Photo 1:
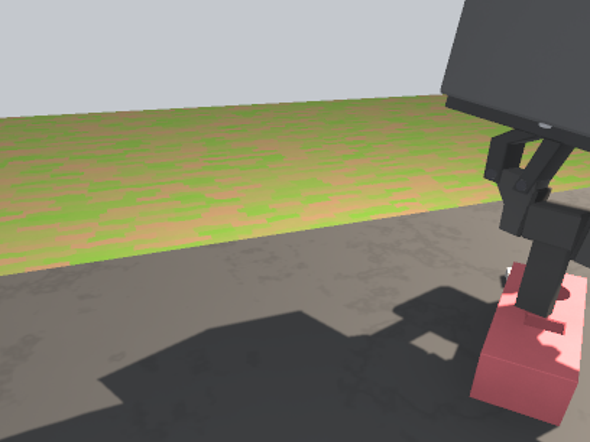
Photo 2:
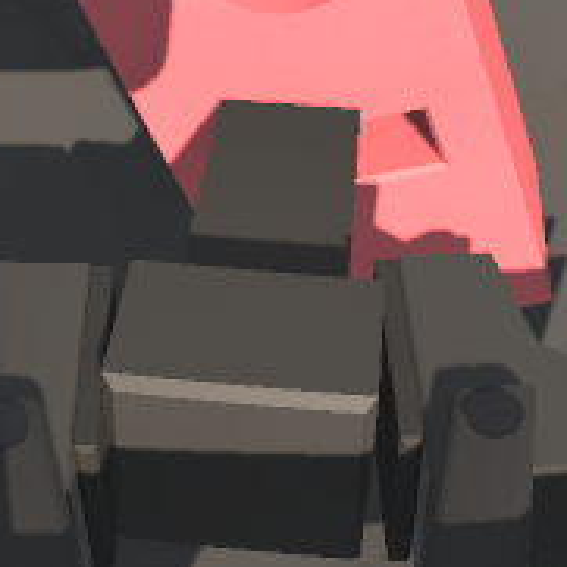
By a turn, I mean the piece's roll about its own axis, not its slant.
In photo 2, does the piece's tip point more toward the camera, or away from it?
Away
